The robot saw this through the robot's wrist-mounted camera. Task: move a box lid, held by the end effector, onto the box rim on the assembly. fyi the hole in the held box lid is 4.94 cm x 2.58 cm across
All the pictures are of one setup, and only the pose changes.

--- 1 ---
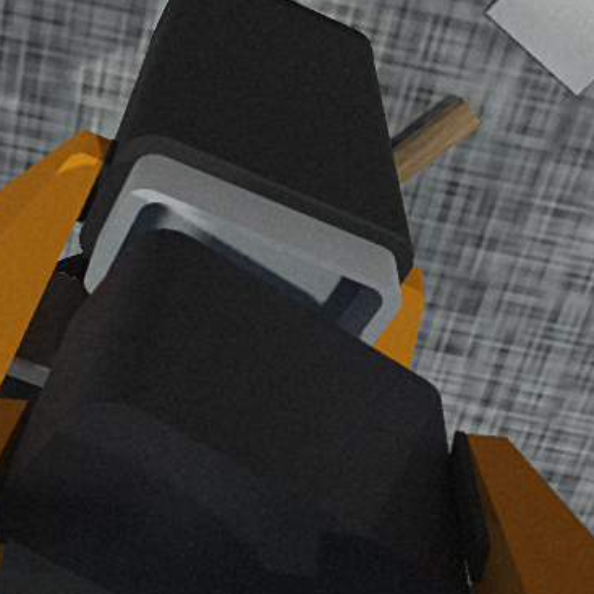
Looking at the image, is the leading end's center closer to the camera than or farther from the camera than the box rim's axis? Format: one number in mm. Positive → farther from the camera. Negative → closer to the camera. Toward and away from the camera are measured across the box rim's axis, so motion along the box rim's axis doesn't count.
1.4

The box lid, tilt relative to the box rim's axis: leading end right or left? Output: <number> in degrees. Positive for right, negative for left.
3

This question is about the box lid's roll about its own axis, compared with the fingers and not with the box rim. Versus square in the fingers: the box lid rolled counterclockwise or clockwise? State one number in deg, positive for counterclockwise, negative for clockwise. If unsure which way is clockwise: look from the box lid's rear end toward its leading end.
-32

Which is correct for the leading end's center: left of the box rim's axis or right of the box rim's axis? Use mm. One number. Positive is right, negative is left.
2.7

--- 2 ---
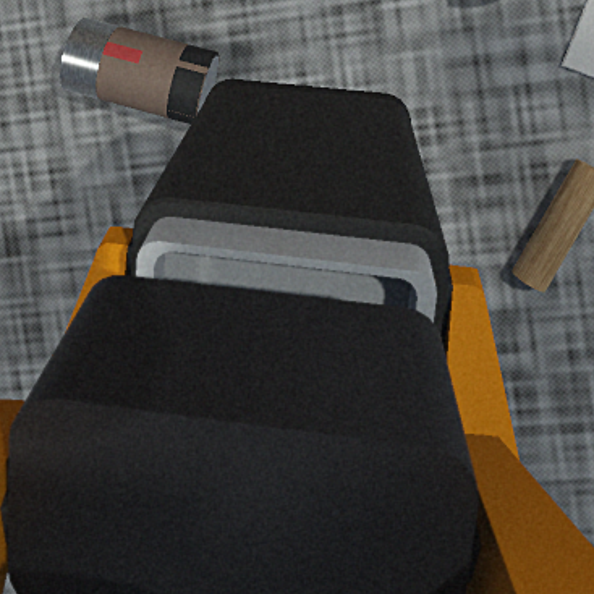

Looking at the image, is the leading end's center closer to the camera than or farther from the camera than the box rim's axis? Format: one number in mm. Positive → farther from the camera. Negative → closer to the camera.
2.1

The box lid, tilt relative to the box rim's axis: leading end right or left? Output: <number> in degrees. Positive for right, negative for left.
-1

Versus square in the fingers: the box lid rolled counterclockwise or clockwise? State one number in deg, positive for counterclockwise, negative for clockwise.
-1

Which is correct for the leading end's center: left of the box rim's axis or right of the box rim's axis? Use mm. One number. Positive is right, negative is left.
-2.5

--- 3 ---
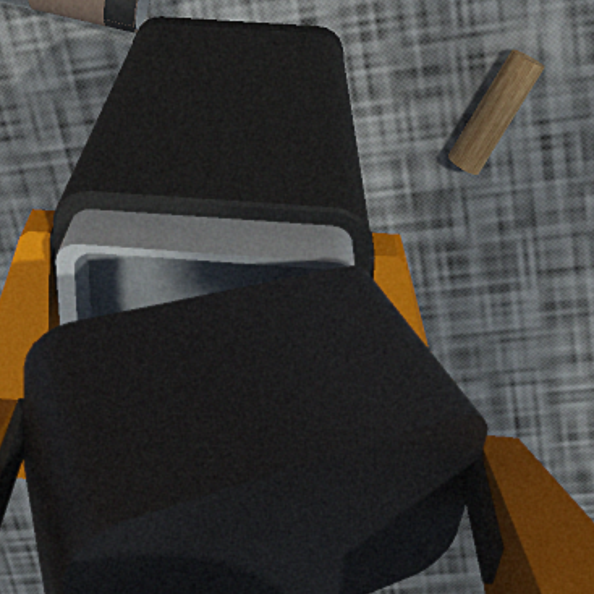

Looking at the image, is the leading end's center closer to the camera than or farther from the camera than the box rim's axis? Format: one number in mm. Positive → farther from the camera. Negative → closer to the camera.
-2.5

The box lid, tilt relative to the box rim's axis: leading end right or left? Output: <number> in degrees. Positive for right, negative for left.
-26

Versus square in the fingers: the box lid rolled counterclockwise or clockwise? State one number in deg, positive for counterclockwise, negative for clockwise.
-4

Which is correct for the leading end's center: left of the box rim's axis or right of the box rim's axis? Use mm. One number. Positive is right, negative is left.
1.7

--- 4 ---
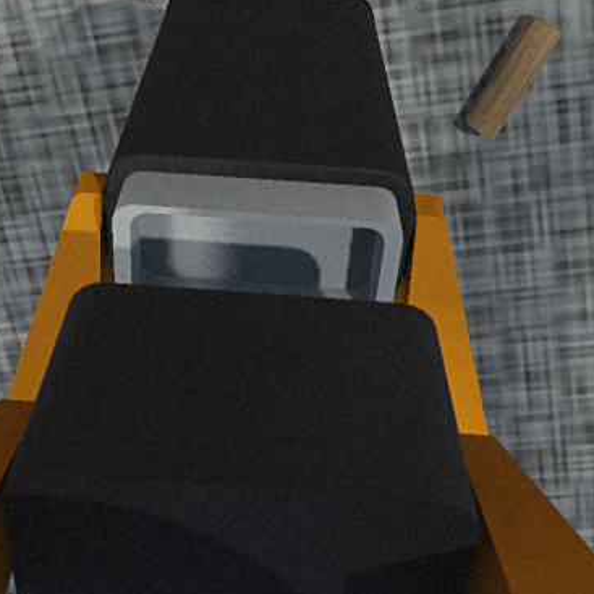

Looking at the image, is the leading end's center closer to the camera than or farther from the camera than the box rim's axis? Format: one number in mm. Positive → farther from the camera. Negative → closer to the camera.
0.0

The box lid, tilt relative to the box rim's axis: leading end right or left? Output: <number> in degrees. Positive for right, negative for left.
0

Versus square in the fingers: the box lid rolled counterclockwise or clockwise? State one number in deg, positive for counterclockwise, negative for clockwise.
0

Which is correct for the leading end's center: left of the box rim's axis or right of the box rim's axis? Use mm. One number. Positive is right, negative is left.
0.0

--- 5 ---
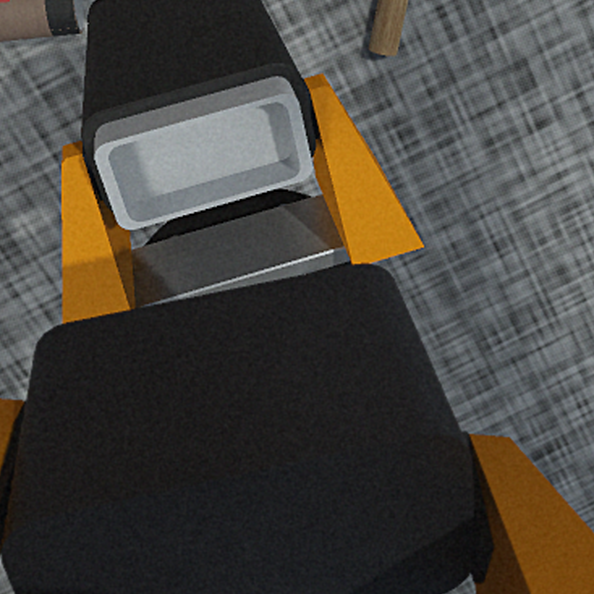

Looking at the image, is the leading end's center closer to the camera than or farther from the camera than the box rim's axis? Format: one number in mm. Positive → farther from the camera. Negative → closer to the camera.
-8.6

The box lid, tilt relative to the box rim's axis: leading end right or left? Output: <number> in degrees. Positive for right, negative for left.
2

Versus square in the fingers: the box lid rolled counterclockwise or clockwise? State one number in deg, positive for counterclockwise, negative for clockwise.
11

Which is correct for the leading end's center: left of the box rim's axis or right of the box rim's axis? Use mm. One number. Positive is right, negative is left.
-3.6
